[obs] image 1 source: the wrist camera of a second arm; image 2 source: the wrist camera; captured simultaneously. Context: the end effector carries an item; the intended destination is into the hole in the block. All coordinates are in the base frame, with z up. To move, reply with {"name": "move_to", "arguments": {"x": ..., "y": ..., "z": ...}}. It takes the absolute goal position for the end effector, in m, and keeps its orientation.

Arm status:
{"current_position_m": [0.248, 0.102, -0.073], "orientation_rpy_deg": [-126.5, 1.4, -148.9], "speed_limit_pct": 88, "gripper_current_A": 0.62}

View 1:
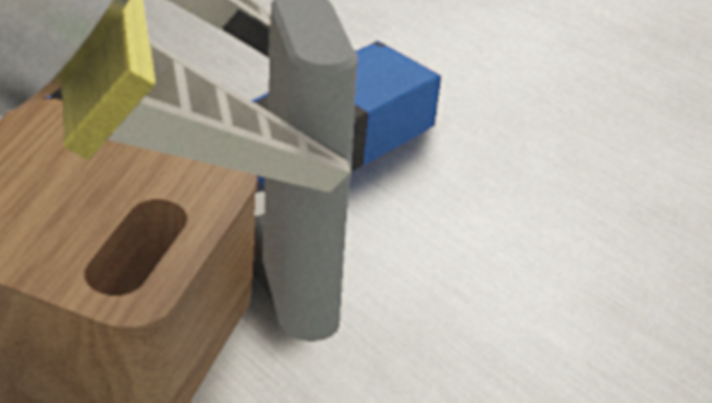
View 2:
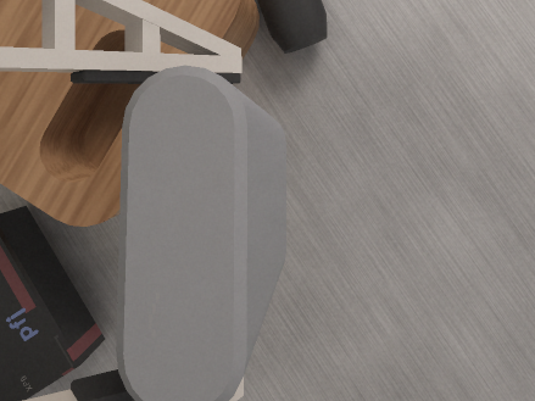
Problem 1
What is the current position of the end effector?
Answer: [0.248, 0.102, -0.073]

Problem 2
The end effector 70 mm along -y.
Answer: {"name": "move_to", "arguments": {"x": 0.248, "y": 0.032, "z": -0.073}}
